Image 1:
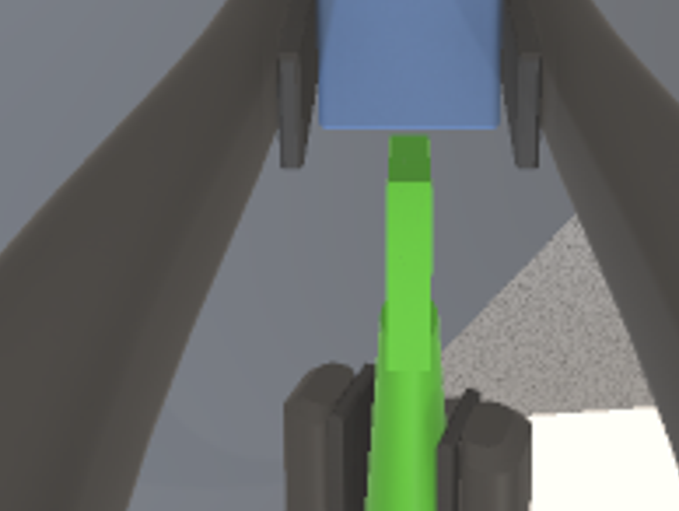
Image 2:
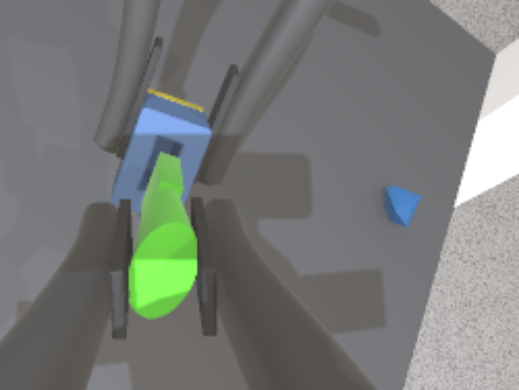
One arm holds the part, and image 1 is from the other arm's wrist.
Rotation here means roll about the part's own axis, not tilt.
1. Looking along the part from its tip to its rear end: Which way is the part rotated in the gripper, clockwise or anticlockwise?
Anticlockwise
